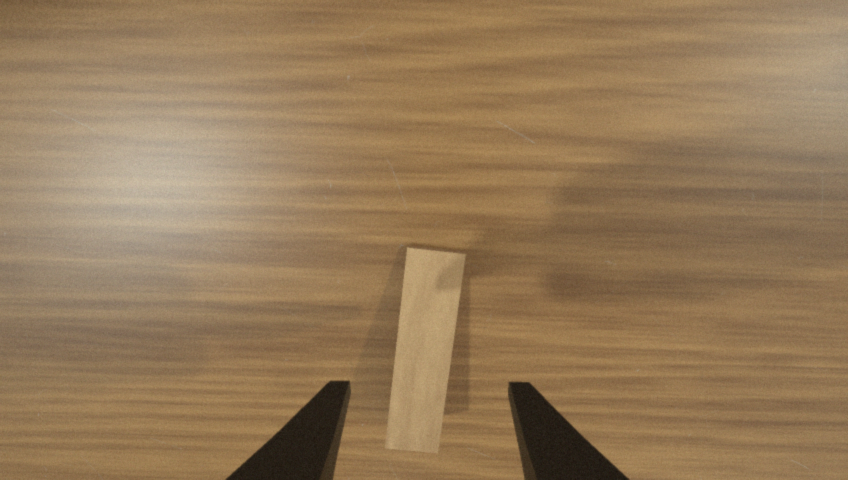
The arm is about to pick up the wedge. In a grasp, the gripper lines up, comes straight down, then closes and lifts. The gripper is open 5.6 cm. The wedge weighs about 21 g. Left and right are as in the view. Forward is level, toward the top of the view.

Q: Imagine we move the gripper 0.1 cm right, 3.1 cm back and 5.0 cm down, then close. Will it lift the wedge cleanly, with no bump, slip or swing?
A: Yes

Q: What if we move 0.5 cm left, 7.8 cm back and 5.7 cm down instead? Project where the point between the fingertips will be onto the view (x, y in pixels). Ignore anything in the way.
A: [420, 424]

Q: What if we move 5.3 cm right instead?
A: [580, 388]
